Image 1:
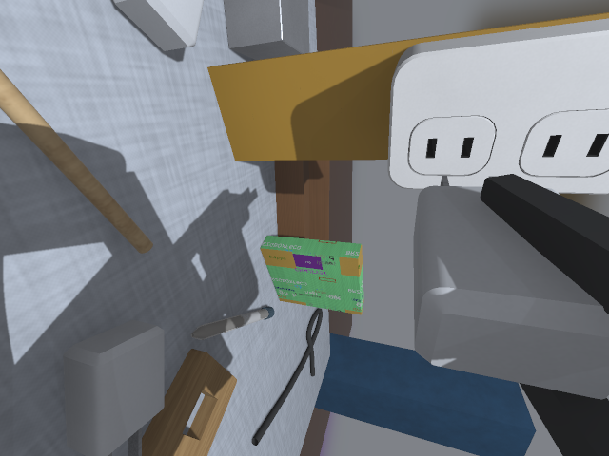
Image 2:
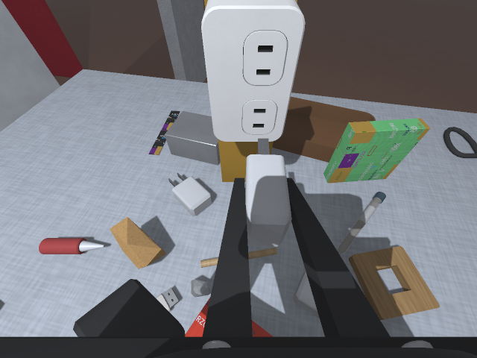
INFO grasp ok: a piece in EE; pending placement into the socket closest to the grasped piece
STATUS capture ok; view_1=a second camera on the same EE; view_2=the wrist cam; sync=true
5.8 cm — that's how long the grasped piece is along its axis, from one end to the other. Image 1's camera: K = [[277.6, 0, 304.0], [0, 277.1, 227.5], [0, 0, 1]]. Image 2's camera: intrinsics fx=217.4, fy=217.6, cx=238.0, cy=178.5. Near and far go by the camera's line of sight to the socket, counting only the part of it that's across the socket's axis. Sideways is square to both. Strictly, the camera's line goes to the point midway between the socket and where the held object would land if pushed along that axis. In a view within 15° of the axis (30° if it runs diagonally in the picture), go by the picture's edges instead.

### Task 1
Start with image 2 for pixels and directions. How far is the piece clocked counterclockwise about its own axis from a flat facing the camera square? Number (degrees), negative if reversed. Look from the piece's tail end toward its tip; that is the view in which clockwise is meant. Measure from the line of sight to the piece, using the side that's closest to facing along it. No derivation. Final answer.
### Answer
-7

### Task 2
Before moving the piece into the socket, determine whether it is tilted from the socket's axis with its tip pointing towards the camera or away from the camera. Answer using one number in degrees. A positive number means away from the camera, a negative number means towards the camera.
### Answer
1

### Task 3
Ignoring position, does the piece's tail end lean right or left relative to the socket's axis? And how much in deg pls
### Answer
2° left

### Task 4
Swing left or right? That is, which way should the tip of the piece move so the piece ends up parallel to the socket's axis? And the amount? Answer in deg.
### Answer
2° left

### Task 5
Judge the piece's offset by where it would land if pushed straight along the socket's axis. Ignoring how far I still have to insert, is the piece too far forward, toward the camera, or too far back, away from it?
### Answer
It's too far forward.

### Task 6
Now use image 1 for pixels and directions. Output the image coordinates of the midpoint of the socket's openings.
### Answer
[448, 148]

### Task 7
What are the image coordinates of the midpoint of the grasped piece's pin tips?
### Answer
[465, 184]

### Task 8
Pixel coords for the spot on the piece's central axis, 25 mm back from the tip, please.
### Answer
[480, 230]

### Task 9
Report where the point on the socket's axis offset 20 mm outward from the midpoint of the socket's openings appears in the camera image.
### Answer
[453, 170]

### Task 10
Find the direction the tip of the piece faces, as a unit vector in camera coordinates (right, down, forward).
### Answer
[0.30, -0.56, 0.77]

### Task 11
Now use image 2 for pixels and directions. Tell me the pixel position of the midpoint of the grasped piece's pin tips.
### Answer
[262, 146]

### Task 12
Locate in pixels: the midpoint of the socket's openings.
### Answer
[259, 118]

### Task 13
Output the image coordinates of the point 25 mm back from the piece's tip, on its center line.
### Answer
[263, 178]

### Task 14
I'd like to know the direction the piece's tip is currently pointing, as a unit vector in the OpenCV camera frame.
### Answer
[0.04, -0.79, 0.61]

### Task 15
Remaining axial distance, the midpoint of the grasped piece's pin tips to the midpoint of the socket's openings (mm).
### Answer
30.6 mm

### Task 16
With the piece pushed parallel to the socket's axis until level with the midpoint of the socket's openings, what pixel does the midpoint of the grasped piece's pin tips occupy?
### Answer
[259, 116]

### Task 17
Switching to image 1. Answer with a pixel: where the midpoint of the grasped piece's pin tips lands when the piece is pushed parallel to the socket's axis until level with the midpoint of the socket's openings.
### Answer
[455, 147]
